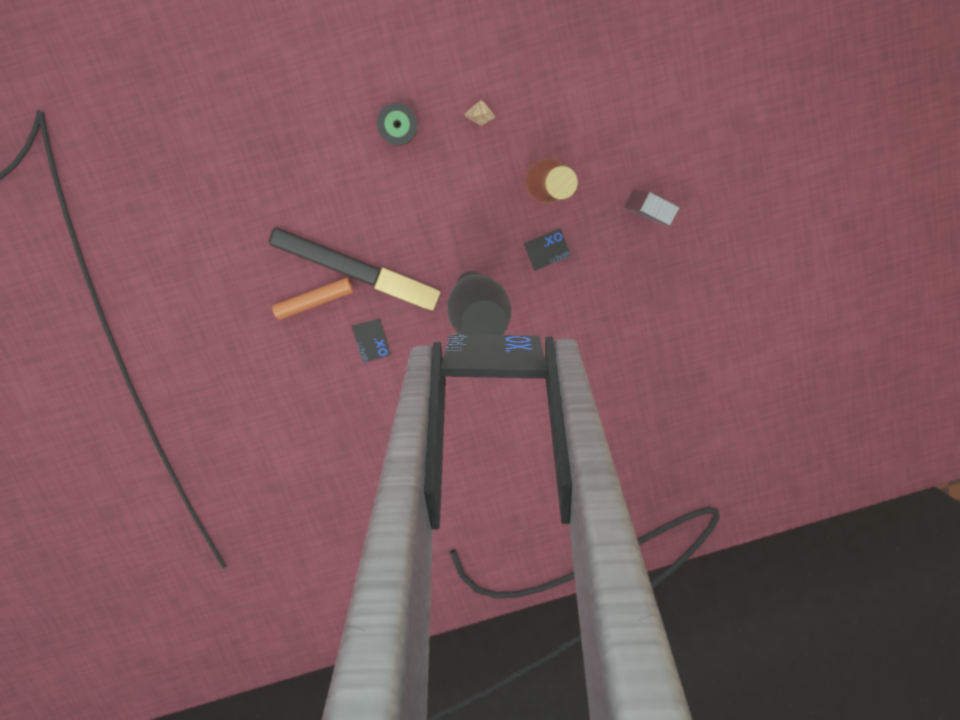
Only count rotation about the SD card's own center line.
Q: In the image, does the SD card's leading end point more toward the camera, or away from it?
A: away
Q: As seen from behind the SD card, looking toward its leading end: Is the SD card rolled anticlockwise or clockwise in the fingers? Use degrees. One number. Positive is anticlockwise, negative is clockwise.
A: -4
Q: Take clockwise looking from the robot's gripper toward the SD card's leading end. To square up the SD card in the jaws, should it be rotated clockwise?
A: no
